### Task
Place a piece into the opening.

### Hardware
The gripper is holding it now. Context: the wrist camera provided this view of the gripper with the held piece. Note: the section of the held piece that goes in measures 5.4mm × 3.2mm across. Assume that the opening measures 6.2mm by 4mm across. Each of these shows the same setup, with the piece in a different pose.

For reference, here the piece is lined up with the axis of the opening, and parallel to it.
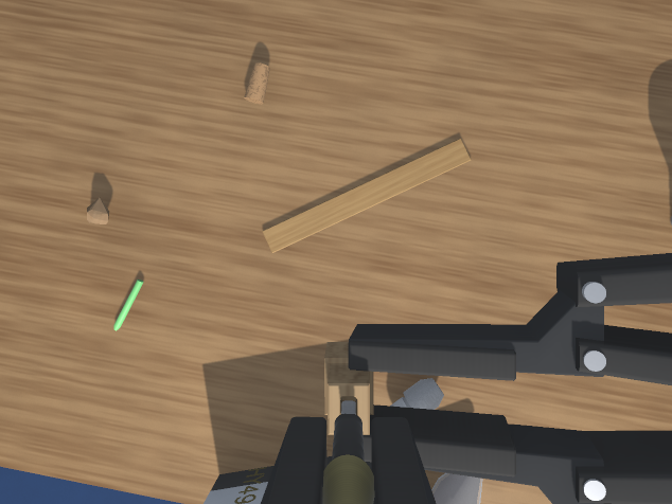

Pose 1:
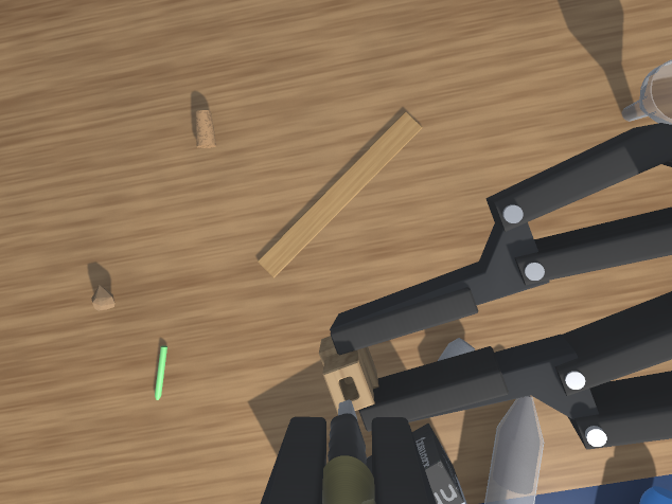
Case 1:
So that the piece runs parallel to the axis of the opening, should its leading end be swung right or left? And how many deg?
0°
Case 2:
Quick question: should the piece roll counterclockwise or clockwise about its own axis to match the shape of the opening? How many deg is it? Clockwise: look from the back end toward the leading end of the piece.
counterclockwise, 2°
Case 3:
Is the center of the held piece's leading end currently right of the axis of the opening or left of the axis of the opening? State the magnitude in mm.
left, 0.1 mm
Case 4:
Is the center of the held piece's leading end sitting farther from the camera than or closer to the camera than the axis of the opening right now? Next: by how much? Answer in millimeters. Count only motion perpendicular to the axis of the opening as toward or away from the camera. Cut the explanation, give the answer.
closer, 0.3 mm
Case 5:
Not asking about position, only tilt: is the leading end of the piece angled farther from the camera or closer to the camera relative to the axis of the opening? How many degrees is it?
0°
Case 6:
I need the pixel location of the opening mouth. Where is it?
x=348, y=389
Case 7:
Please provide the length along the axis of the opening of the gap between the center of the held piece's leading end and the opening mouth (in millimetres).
13.0 mm

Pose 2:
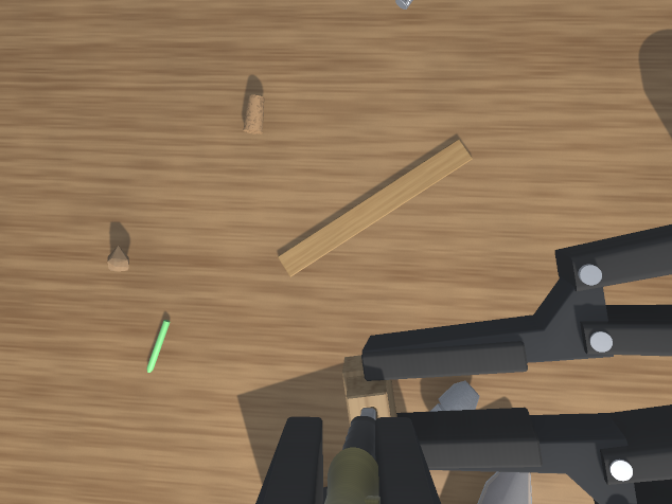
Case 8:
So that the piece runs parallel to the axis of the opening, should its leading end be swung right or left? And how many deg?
left, 5°
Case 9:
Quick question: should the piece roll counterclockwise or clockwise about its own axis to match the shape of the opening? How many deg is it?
counterclockwise, 8°
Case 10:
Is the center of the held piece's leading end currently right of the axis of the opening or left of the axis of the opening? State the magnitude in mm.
left, 0.3 mm
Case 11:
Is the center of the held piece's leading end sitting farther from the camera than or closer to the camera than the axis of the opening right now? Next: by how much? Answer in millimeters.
closer, 2.1 mm
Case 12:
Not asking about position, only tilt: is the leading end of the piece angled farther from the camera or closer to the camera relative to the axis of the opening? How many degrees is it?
farther, 4°
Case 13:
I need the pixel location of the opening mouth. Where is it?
x=370, y=420
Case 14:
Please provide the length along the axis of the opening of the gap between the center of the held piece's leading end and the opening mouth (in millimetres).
4.4 mm

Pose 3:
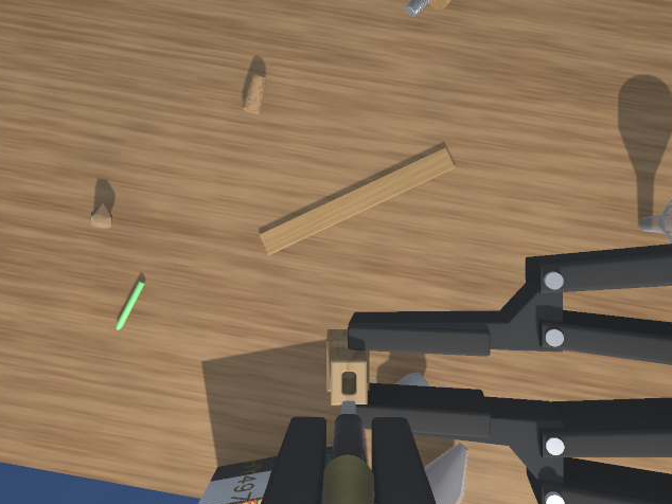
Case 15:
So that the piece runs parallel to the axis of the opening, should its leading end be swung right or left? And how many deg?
left, 2°
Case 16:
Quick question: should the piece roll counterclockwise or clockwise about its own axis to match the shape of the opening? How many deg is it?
0°
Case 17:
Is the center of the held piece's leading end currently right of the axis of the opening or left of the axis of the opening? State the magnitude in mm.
left, 0.4 mm
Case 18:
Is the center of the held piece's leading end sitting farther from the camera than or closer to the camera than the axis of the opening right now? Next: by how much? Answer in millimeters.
closer, 1.1 mm
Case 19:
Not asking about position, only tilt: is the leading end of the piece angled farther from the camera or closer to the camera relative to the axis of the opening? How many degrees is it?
closer, 1°
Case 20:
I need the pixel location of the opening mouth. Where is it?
x=348, y=383
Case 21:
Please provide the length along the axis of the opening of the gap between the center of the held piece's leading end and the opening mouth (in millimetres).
19.8 mm

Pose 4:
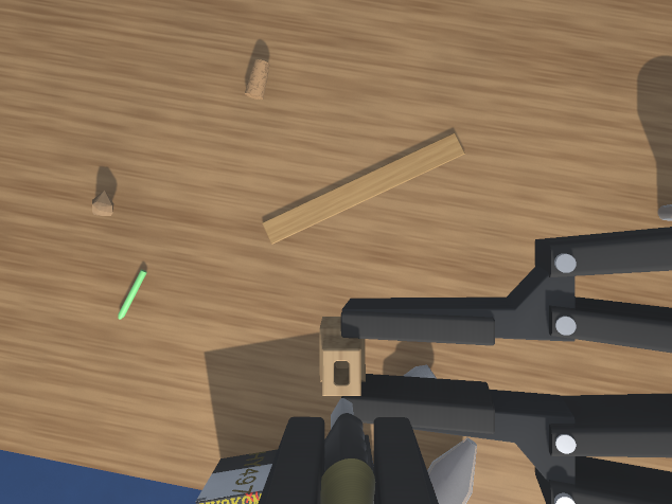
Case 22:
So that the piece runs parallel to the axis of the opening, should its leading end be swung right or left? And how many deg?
right, 3°
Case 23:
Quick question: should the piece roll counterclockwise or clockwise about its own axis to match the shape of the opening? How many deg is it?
counterclockwise, 31°
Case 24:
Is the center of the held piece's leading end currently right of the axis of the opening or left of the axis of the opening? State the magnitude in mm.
right, 0.4 mm
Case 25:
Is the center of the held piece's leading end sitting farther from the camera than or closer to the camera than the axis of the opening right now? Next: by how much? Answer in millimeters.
farther, 4.4 mm
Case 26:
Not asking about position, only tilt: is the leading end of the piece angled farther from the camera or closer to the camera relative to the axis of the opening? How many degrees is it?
closer, 2°
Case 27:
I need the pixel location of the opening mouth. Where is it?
x=341, y=373
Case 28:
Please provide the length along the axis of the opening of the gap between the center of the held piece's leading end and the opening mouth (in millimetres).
10.8 mm

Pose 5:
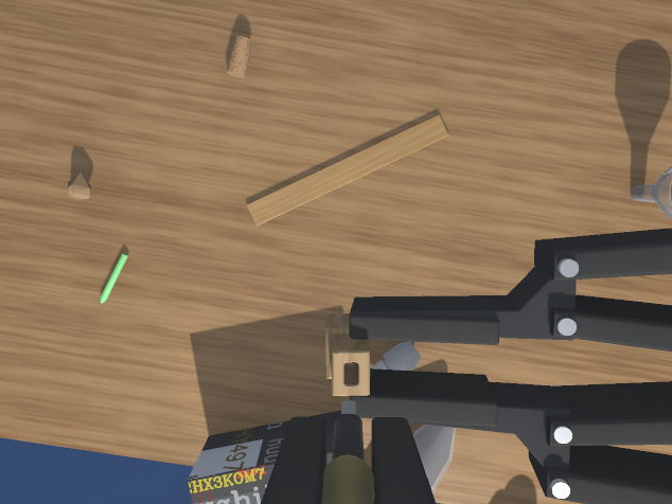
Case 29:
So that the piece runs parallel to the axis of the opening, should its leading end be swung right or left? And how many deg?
left, 3°
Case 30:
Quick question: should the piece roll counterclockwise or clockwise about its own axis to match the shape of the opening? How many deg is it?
0°
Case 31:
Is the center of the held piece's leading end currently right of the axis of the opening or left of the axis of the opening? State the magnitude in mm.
left, 1.8 mm
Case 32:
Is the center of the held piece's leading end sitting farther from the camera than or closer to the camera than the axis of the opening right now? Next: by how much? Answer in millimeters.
farther, 2.3 mm
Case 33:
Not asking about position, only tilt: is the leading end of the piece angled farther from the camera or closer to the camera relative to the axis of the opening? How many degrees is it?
farther, 4°
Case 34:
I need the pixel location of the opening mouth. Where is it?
x=351, y=374
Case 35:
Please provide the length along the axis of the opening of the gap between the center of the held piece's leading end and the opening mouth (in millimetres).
14.0 mm

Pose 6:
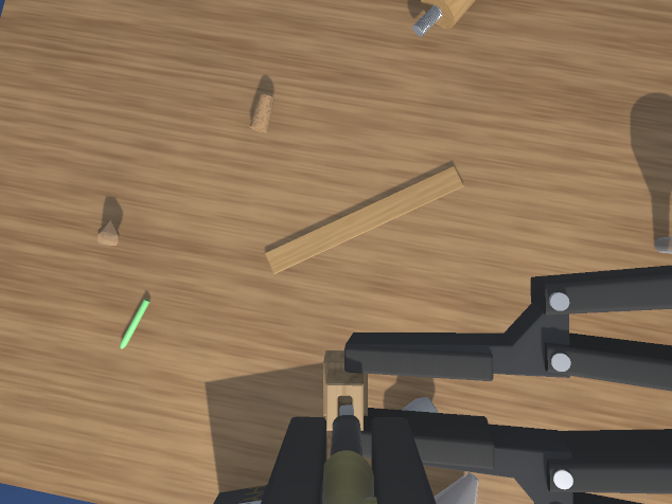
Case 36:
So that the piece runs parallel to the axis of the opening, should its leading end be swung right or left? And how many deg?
0°
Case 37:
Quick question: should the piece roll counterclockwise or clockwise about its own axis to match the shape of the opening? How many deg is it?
clockwise, 5°
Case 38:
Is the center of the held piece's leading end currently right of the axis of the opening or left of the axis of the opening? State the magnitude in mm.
right, 0.7 mm
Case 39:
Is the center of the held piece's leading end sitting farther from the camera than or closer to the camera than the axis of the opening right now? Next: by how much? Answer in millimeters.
closer, 3.7 mm
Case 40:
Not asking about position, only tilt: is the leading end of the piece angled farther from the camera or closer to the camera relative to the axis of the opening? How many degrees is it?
0°
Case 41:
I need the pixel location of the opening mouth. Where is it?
x=344, y=407
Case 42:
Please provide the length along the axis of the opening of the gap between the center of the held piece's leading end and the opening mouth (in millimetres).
14.5 mm

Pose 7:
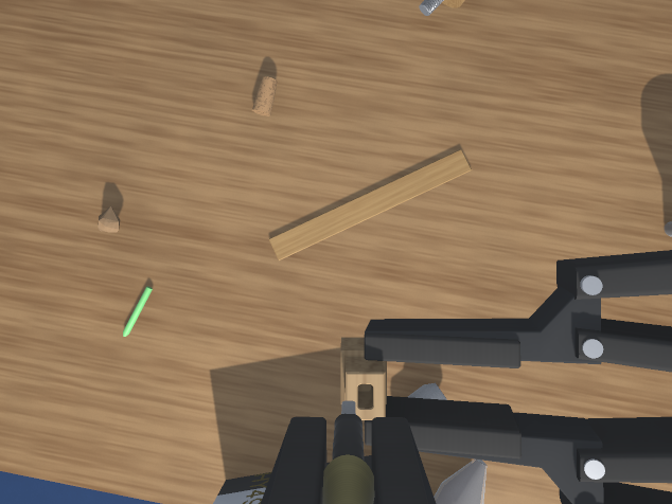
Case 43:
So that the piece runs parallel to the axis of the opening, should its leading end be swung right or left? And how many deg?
0°
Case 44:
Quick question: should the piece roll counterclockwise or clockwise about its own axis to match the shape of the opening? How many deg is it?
0°
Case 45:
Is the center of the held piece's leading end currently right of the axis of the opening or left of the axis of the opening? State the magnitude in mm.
left, 4.2 mm
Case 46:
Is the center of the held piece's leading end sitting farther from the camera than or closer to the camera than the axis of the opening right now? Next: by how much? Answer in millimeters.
closer, 0.4 mm
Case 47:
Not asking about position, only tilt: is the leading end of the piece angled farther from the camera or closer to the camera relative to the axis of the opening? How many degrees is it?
closer, 2°
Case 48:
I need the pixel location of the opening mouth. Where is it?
x=365, y=396
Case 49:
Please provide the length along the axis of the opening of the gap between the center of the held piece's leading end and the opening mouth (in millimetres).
9.4 mm
